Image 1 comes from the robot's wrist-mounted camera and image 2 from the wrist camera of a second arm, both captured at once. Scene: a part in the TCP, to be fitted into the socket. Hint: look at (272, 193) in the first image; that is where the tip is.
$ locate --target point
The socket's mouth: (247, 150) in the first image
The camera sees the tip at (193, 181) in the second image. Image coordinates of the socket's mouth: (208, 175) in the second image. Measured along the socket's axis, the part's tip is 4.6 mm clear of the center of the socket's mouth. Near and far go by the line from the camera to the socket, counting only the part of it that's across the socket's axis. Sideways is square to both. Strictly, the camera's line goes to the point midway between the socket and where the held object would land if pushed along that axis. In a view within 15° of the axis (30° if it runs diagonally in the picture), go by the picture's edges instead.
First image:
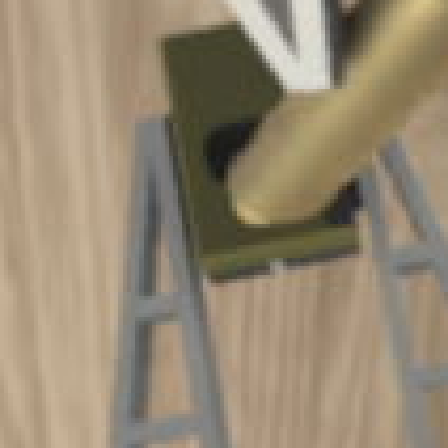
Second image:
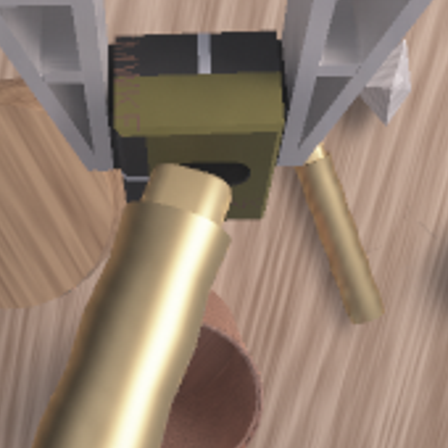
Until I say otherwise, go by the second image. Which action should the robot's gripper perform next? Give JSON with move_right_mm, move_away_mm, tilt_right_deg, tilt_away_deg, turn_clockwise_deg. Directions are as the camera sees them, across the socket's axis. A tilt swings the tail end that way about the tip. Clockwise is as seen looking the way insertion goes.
{"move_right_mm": 2.3, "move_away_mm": 8.5, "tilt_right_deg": 20, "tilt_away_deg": 2, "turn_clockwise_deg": 4}
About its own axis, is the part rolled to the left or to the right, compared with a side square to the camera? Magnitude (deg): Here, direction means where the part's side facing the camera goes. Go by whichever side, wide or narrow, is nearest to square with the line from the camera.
12° left
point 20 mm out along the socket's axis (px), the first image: (228, 108)
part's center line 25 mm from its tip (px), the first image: (320, 136)
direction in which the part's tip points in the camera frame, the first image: [-0.30, 0.33, 0.89]
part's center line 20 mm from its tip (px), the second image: (146, 308)
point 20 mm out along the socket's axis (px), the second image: (214, 301)
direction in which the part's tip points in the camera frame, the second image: [0.33, -0.86, 0.39]
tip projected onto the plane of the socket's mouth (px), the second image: (191, 152)
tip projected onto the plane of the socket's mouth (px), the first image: (275, 201)
